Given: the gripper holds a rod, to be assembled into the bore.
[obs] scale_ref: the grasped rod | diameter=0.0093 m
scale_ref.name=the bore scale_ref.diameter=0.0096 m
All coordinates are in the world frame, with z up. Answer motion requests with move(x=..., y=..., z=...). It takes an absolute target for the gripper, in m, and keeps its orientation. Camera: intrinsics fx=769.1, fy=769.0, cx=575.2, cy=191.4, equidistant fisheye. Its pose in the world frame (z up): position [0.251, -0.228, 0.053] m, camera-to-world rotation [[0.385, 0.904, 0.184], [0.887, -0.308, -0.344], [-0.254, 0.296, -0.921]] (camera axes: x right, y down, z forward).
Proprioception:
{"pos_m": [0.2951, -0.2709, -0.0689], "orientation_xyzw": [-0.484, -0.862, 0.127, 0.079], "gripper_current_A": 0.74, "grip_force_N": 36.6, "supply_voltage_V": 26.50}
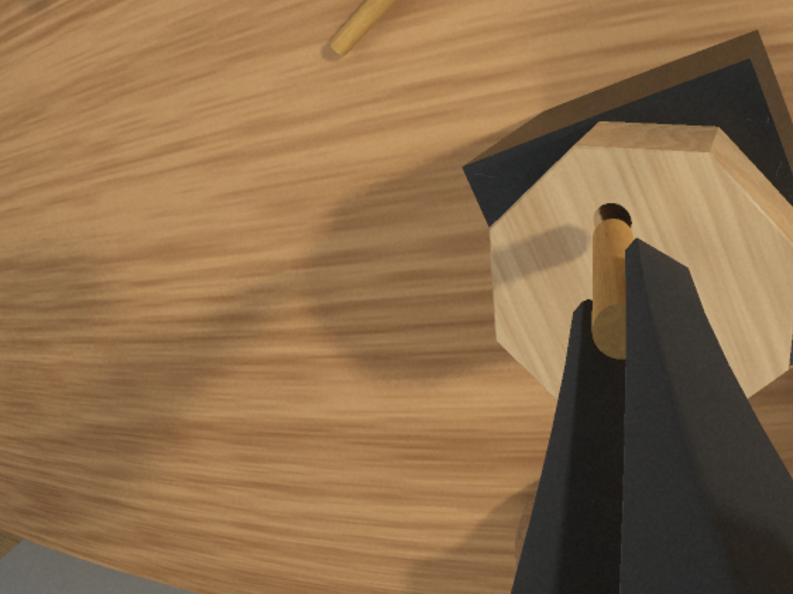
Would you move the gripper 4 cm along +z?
move(x=0.2951, y=-0.2709, z=-0.0289)
